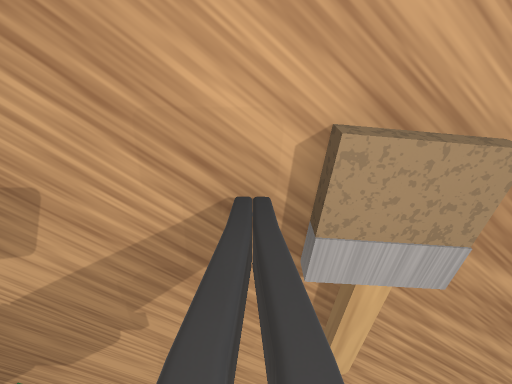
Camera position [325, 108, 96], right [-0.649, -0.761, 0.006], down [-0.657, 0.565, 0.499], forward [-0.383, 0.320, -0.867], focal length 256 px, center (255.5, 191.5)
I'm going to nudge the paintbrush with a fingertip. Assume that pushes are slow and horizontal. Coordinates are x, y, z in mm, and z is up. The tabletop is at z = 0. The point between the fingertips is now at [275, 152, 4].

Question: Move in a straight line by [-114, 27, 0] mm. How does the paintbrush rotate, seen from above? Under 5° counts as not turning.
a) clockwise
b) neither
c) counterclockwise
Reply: c
